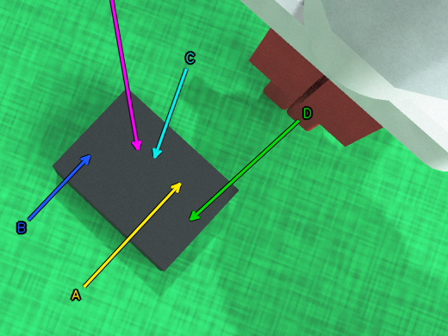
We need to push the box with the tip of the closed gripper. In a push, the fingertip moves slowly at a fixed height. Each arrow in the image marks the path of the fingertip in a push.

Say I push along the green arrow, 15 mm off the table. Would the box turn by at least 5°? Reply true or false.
true
